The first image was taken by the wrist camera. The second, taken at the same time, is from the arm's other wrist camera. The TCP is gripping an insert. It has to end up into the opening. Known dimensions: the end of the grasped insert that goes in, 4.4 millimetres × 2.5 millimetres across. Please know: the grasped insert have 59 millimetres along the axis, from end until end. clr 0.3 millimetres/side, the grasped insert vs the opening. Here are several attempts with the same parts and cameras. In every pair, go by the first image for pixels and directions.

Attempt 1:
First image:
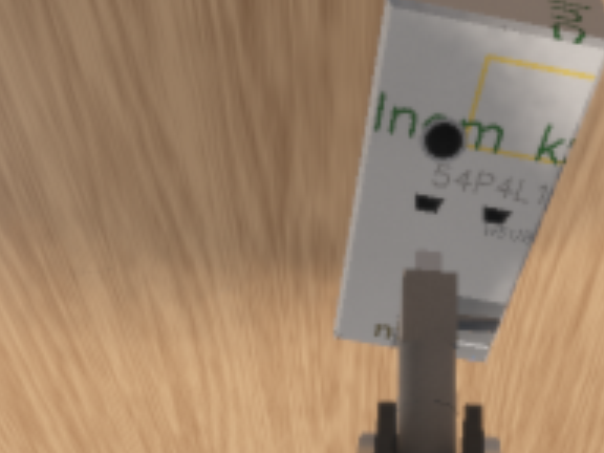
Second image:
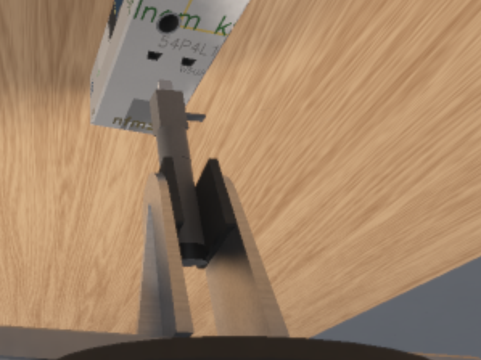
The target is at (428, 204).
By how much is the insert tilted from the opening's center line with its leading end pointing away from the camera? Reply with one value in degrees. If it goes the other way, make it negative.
-11

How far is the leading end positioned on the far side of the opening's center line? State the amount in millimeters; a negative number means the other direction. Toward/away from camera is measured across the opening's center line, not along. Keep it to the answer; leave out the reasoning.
-3
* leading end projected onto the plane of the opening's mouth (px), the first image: (430, 188)

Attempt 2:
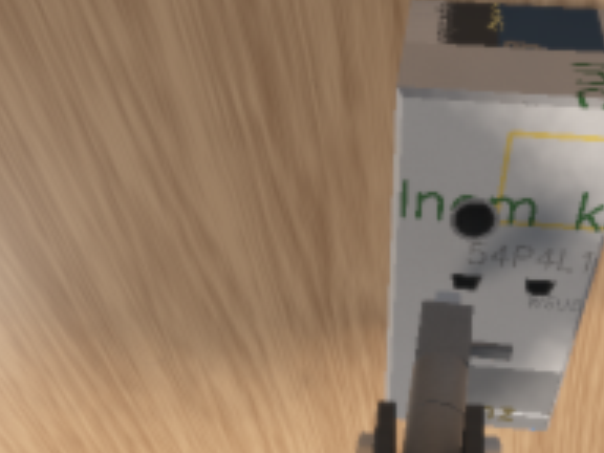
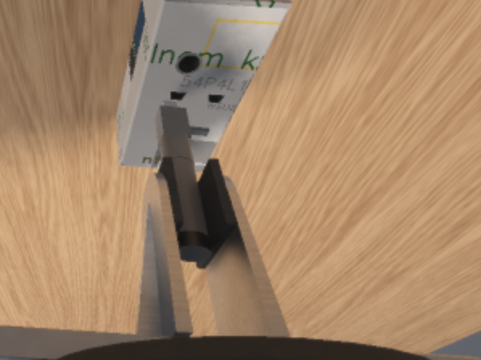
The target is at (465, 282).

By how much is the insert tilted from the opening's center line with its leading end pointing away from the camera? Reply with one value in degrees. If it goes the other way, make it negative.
+2

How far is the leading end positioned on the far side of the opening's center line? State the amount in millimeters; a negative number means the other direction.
+1
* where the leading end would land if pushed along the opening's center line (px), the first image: (448, 286)

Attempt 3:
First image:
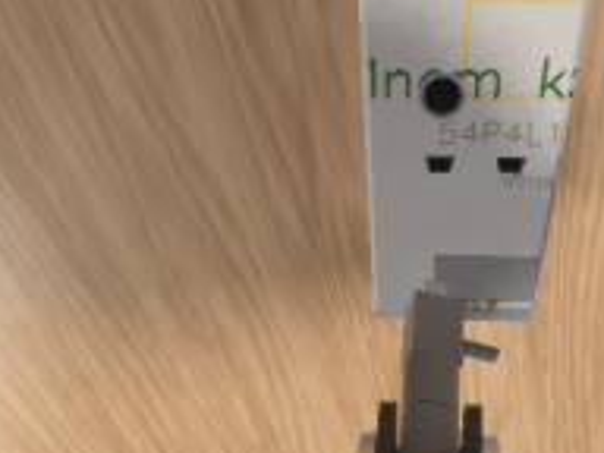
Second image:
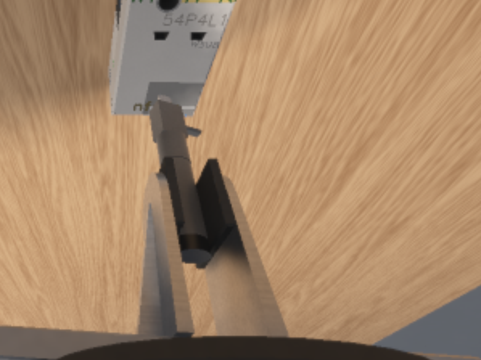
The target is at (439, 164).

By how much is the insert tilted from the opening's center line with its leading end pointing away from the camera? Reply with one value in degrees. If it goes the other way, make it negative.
0

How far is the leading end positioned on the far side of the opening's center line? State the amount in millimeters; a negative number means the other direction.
+9
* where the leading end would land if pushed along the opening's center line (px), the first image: (437, 208)

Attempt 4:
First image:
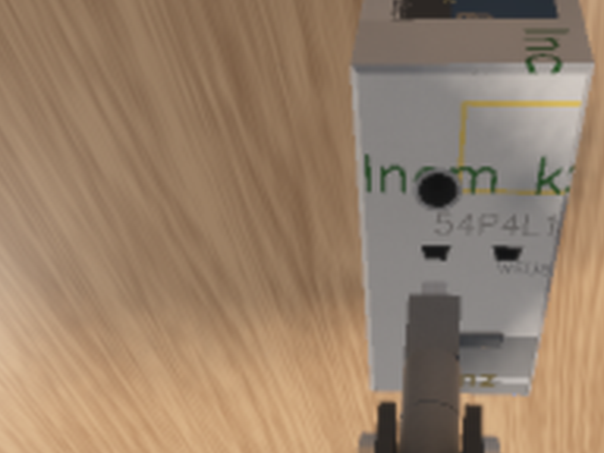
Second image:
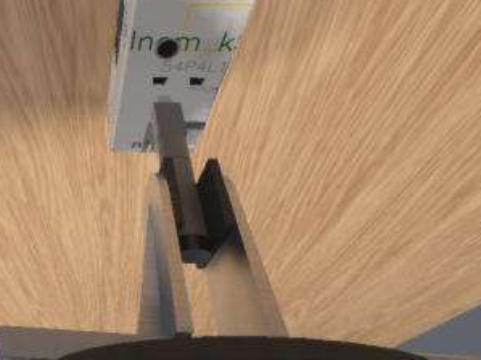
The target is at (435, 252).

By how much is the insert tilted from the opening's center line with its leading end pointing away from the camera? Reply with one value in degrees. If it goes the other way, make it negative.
0

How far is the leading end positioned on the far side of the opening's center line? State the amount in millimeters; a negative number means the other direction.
0
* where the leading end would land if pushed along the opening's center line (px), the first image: (435, 252)

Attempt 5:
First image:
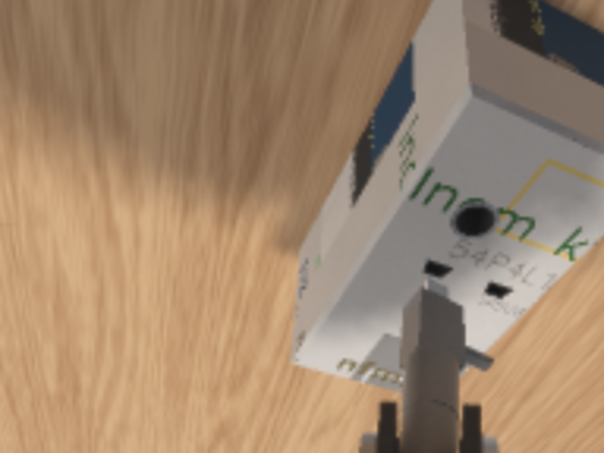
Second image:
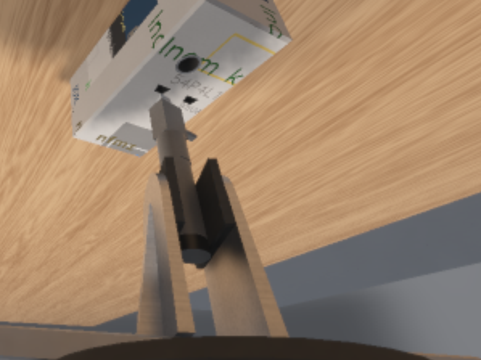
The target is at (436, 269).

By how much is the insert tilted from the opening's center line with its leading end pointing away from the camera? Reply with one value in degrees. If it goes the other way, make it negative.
+8

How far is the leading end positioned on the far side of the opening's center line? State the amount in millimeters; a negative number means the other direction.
-1
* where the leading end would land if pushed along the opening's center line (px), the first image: (433, 265)

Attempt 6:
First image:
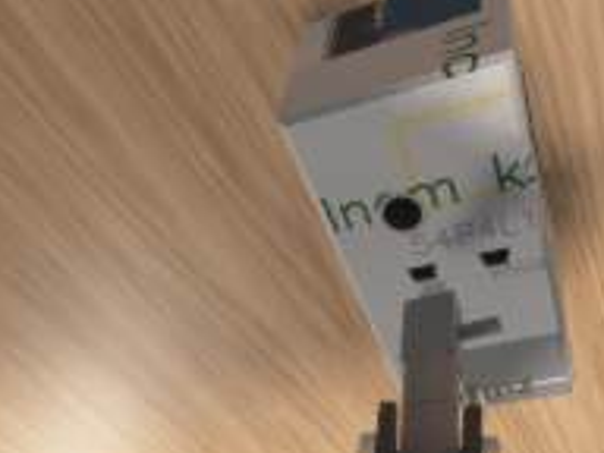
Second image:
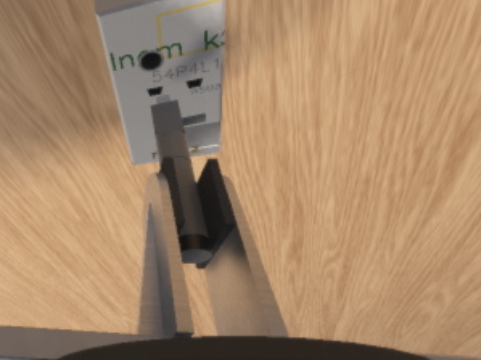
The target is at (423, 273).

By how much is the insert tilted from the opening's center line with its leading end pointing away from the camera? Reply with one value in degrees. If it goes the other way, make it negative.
0

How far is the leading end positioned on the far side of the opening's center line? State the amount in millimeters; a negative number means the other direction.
0
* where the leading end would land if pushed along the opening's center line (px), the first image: (435, 271)
